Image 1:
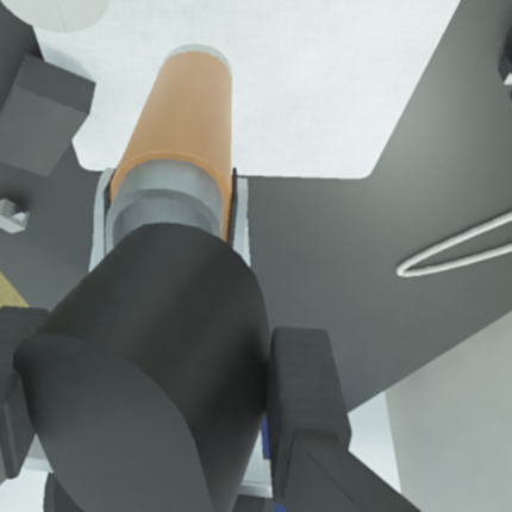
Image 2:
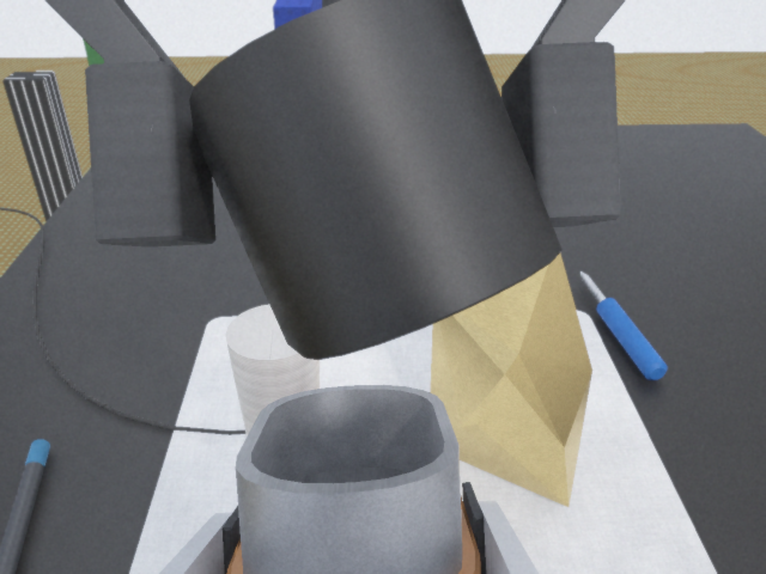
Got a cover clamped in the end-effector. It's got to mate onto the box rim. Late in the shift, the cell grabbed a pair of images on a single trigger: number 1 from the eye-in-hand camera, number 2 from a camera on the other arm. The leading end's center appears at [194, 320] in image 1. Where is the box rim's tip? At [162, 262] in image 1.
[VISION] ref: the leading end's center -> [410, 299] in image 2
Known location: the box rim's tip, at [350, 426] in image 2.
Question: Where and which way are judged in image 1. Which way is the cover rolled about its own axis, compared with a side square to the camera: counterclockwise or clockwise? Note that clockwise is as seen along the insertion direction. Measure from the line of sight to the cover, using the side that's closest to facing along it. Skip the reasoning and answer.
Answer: Counterclockwise
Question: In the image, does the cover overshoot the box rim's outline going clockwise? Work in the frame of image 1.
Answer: No.
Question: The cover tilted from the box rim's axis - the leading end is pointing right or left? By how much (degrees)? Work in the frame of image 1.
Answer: Right, 20°
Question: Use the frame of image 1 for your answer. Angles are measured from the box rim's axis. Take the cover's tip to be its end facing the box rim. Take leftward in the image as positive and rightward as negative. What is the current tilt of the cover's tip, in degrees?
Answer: -20°
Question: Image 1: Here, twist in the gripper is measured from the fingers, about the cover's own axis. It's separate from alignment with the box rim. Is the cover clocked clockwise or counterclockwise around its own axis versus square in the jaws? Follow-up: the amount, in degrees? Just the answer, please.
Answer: Counterclockwise, 14°
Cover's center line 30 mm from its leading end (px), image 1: [116, 448]
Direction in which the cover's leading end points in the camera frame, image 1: [0.42, -0.40, 0.81]
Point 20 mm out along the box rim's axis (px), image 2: [341, 279]
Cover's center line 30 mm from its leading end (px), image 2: [319, 84]
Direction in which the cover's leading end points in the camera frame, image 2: [0.39, 0.92, 0.09]
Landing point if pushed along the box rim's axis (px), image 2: [415, 424]
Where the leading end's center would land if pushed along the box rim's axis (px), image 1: [199, 266]
